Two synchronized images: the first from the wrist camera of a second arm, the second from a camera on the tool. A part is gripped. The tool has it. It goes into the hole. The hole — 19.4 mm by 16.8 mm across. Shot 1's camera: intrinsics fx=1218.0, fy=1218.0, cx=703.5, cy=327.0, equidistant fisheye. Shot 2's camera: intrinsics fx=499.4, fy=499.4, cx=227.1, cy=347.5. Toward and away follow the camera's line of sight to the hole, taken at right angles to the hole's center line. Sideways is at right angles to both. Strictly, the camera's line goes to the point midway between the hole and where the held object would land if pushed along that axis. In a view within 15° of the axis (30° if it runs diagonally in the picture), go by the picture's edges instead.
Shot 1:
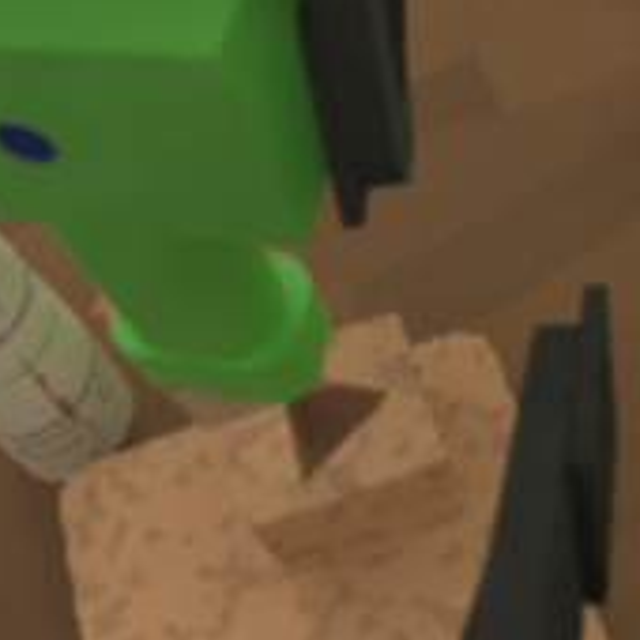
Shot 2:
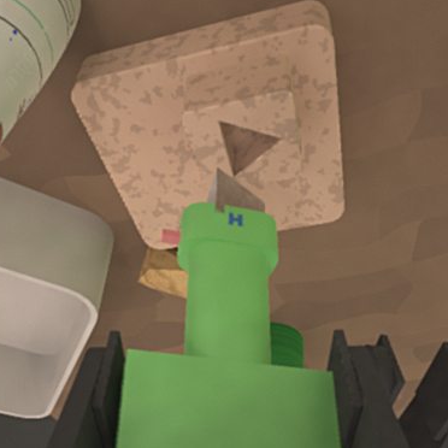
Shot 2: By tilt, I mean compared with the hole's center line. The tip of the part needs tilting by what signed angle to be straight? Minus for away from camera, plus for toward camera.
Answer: -7°
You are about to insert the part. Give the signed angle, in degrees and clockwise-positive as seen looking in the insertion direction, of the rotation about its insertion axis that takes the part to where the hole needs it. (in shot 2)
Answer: -28°
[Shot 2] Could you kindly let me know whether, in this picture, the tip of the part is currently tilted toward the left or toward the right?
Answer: The tip is tilted toward the left.
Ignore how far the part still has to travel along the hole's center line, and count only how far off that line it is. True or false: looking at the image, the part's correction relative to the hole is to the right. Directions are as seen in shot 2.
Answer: True
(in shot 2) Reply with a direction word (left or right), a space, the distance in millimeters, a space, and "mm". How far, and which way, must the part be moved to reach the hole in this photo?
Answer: right 4.5 mm
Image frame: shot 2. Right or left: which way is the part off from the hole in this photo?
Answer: It's off to the left.
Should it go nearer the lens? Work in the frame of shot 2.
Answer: Yes
